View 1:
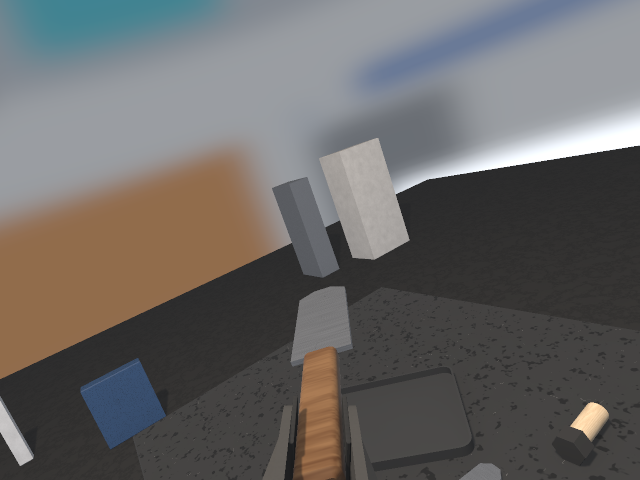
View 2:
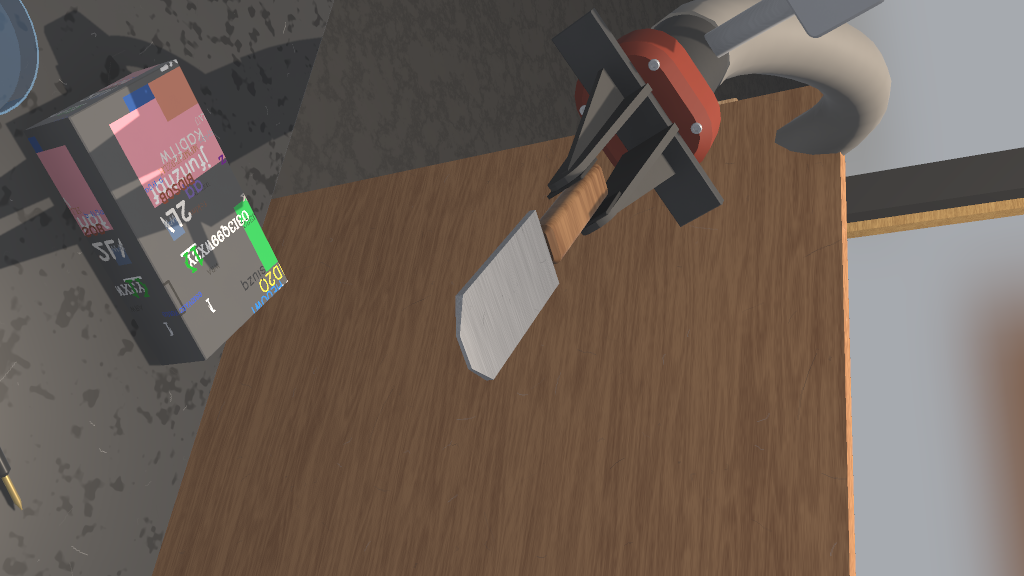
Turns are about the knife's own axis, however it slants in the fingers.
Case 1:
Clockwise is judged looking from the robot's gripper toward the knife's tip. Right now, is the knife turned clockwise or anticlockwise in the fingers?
Anticlockwise

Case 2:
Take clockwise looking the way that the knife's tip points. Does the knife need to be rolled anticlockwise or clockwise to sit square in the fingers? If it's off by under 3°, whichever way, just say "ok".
Clockwise

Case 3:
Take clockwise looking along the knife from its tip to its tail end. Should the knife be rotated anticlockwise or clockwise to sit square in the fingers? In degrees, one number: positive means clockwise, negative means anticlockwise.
-19

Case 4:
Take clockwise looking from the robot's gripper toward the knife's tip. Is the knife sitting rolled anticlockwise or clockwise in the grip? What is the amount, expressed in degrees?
Anticlockwise, 19°

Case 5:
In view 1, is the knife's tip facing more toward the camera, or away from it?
Away
